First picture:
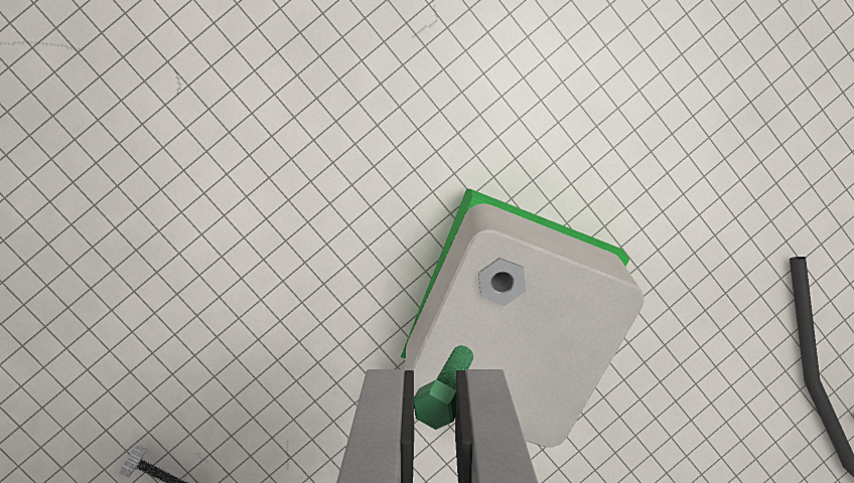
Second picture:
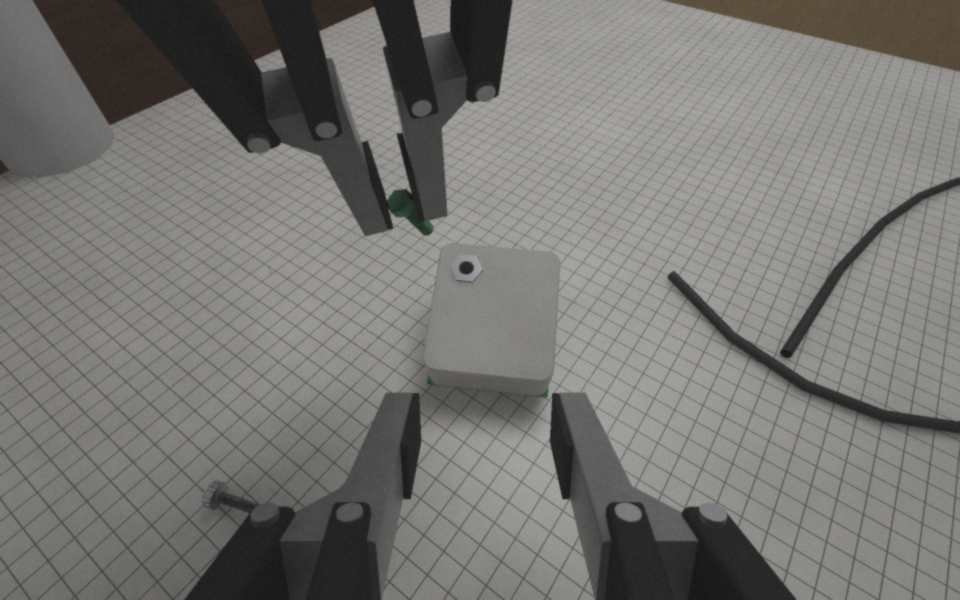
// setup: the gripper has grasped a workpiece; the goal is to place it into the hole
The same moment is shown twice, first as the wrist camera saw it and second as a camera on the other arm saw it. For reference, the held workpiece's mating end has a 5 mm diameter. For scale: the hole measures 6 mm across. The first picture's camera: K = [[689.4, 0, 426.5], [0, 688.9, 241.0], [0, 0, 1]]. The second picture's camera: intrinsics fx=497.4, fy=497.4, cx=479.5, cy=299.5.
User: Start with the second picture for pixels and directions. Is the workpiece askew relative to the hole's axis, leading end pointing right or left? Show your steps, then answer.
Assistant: Leading end at (427, 229)
20 mm back along its center line: (401, 203)
If it were straight, that would be at (420, 196)
The difference has a component of 19.8 px left
At about 3.16 px/mm, that's 19.8 / 3.16 = 6.3 mm
Its back end leans asin(6.3 / 20) = 18° that way, so its leading end points right
=> right
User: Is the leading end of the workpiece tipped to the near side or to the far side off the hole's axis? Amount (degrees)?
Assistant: far side, 3 degrees
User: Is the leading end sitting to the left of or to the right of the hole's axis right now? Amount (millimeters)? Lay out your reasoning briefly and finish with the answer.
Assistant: Leading end at (427, 229), hole at (466, 267)
Gap along the axis ≈ 36.9 mm
Pushed straight in, it lands at (438, 276)
Its miss has a component of 29.0 px left
Scale that way ≈ 2.36 px/mm
Offset = 29.0 / 2.36 = 12.3 mm
=> left, 12.3 mm
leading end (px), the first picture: (463, 354)
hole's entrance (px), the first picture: (502, 282)
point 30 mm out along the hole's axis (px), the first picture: (515, 336)
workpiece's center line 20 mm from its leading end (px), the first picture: (435, 405)
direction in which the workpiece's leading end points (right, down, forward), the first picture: [0.32, -0.35, 0.88]
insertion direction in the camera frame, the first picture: [0.00, -0.36, 0.93]
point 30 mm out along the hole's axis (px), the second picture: (462, 230)
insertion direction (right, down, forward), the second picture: [0.03, 0.41, 0.91]
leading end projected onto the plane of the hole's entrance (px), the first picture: (456, 285)
